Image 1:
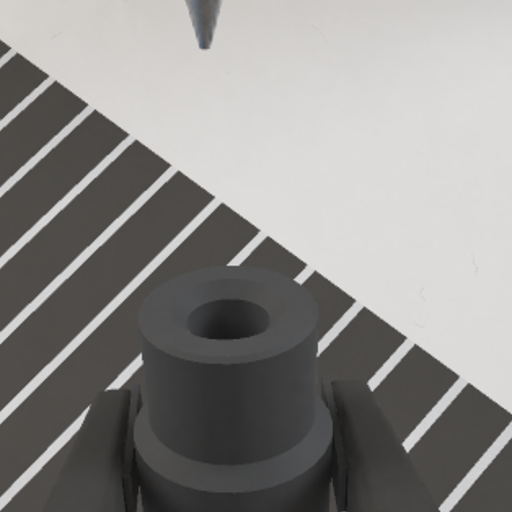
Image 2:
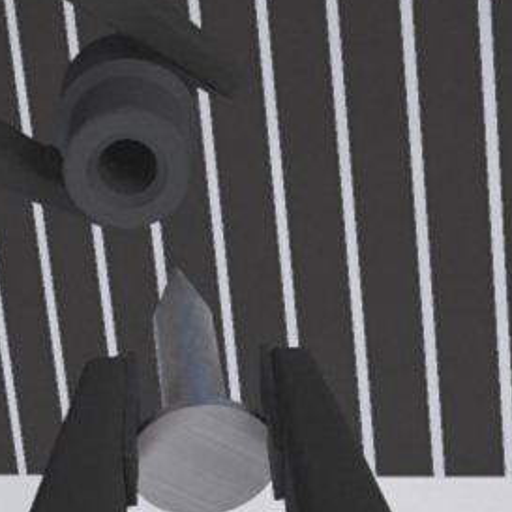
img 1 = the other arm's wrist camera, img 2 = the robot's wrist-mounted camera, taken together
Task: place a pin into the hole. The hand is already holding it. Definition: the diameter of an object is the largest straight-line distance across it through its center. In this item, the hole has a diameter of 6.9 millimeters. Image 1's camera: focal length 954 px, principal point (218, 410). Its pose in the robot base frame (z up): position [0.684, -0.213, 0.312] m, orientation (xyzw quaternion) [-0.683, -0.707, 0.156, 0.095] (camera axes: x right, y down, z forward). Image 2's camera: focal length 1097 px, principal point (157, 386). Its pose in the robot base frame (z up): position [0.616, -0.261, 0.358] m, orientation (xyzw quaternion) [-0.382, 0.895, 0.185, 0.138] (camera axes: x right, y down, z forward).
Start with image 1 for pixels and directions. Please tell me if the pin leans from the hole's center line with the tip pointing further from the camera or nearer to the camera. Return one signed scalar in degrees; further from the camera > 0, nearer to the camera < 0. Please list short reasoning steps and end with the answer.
If it were straight, the pin would be seen about 73° from end-on
It's seen about 77° from end-on
Its rear end leans 77 - 73 = 4° further from the camera, so its tip points nearer to the camera
Answer: -4
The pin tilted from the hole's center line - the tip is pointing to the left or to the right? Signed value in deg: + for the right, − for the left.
-2
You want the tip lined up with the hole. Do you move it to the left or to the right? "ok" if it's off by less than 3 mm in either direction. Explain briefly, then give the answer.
Tip at (205, 48), hole at (227, 307)
Gap along the axis ≈ 19.1 mm
Pushed straight in, it lands at (216, 276)
Its miss has a component of 9.9 px to the left
Scale that way ≈ 11.96 px/mm
Offset = 9.9 / 11.96 = 0.8 mm
Answer: ok
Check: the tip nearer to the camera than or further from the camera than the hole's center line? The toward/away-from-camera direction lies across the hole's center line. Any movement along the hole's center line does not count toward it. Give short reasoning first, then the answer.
Image 1: tip at (205, 48), hole at (227, 307)
Image 2: tip at (175, 271), hole at (127, 171)
Let g be the gap along the axis, d the offset away from image 1's camera, and s the offset to the right in image 1
s ≈ -0.8 mm
In image 1 it looks 19.0 mm out along the axis: 0.85 g + 0.53 d = 19.0
In image 2 it looks 4.9 mm across the axis (right is positive): 0.85 d - 0.53 s = 4.9
Solving: g = 19.1 mm, d = 5.3 mm
Answer: Further
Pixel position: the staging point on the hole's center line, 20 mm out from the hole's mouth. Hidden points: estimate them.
(217, 58)
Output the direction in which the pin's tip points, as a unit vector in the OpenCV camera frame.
[0.01, 0.83, 0.55]
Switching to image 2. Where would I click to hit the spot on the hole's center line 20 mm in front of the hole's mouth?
(126, 256)
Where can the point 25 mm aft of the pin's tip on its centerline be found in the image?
(199, 436)
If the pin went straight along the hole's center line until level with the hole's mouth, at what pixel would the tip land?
(170, 189)
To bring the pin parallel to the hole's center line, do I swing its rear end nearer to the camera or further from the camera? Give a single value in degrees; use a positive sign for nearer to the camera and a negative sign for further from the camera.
+4
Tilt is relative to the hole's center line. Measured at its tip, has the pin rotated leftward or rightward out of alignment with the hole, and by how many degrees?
Leftward, 3°
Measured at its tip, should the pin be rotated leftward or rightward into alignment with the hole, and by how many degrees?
Rightward, 3°
